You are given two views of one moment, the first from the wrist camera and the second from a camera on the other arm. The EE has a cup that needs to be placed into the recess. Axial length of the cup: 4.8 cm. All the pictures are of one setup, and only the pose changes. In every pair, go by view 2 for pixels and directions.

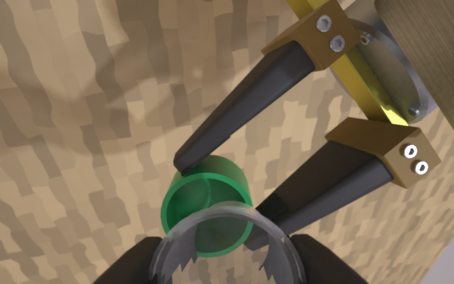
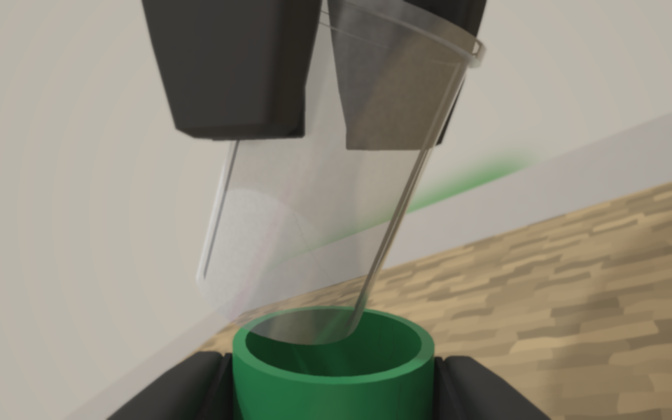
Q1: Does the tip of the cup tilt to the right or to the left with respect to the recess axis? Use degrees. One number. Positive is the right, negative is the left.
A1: -17
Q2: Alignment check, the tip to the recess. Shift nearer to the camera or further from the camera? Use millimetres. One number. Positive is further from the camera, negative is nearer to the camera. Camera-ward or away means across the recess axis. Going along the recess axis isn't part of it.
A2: 4
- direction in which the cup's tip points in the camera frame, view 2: [-0.32, 0.91, 0.28]

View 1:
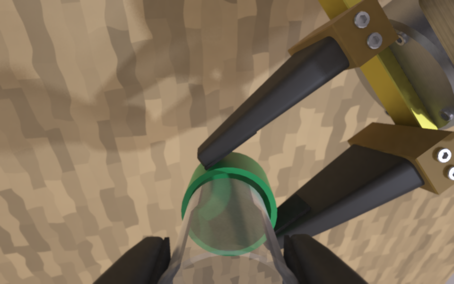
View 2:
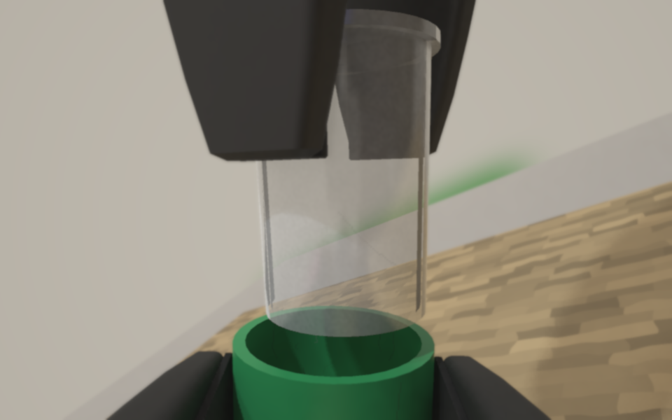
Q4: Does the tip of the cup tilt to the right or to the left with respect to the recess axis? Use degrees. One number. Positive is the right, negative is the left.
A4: 2
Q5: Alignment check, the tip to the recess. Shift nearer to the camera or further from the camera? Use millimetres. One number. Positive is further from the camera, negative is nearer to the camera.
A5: 0
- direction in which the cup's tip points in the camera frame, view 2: [0.03, 0.99, 0.11]
